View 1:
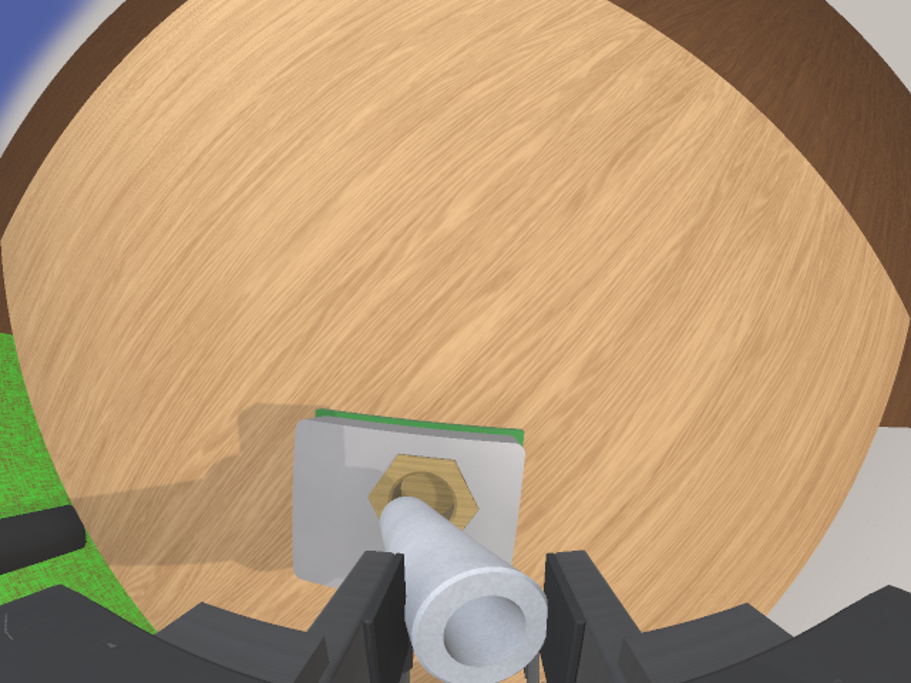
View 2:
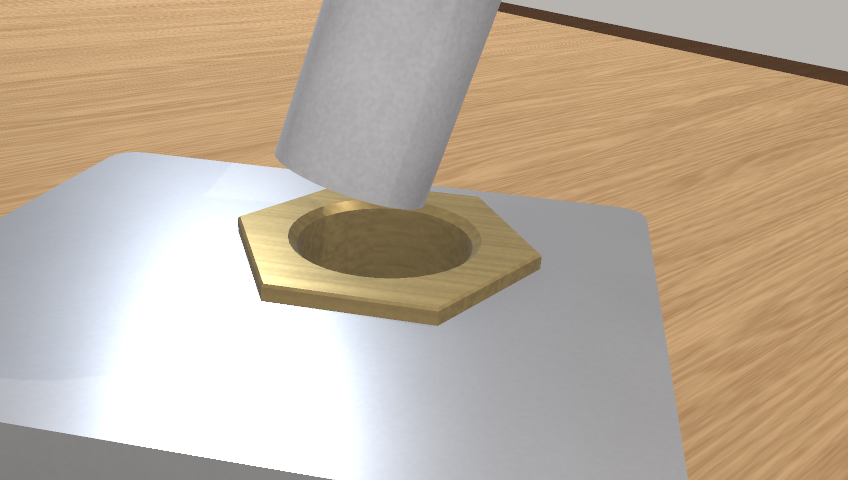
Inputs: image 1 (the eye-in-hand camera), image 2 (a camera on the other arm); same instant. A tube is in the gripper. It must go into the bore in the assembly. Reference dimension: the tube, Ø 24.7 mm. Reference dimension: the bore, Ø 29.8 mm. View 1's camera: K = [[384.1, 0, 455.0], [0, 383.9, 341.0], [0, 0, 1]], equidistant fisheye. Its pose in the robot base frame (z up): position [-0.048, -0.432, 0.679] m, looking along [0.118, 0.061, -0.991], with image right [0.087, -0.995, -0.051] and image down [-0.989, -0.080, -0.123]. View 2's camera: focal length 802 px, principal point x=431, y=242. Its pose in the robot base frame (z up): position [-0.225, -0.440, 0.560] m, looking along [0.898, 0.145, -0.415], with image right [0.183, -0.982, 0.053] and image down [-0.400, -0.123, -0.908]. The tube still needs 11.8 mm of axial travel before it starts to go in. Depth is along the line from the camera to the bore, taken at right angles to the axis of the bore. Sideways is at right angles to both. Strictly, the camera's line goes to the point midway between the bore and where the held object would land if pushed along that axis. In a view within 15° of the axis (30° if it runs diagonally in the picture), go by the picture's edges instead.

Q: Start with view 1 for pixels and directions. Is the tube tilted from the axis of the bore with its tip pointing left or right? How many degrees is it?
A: left, 10.7 deg
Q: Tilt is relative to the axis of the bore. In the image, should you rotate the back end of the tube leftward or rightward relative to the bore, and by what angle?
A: Leftward, 10.7°
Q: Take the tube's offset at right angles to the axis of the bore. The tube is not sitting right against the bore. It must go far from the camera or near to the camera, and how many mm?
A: Near to the camera, by 7.1 mm.
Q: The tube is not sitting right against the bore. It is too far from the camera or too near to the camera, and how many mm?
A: Too far from the camera, by 7.1 mm.
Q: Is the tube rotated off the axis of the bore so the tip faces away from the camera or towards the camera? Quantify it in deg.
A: away, 15.9 deg
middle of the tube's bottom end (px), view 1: x=407, y=523
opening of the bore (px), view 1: x=422, y=504
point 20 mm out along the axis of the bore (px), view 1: x=415, y=518
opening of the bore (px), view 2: x=385, y=234
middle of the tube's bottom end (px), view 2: x=351, y=177
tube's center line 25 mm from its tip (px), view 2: x=404, y=22
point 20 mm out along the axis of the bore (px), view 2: x=389, y=119
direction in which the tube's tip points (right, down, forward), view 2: [-0.35, 0.90, 0.26]
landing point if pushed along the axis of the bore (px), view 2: x=350, y=245
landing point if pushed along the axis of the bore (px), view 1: x=411, y=515
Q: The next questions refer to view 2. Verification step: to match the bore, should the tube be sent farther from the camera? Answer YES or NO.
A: YES
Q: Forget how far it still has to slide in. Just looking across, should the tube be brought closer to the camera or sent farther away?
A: farther away
